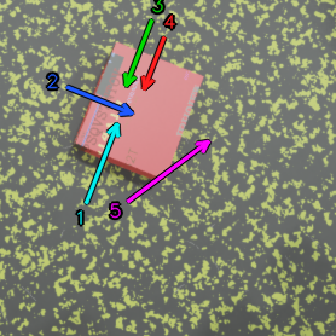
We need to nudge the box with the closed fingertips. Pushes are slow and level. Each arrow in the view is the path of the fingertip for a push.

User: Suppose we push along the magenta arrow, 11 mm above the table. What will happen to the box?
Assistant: It slides, and turns counterclockwise by about 45° (seen from above).
